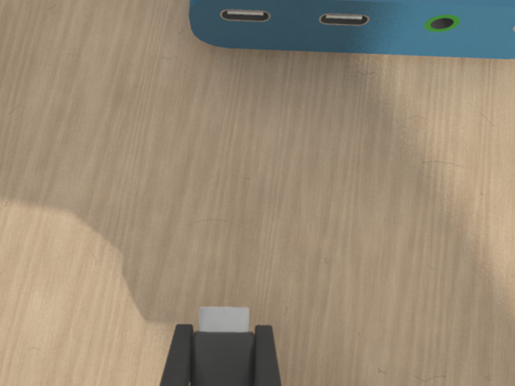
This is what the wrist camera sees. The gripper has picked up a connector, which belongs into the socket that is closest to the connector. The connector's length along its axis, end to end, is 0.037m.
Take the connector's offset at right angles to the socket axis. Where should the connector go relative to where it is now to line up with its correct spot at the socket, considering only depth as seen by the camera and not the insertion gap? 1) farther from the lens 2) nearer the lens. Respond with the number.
2
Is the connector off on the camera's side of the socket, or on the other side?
the other side
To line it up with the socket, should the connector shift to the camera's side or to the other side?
the camera's side
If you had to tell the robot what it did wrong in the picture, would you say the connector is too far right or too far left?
I'd say it's too far left.
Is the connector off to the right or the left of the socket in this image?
The left
